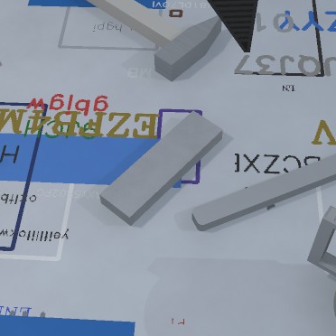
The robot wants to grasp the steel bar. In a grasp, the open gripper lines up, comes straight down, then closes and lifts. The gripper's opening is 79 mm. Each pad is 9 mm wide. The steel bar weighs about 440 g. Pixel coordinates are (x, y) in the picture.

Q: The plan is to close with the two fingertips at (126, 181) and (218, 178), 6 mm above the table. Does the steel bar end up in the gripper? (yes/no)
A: no
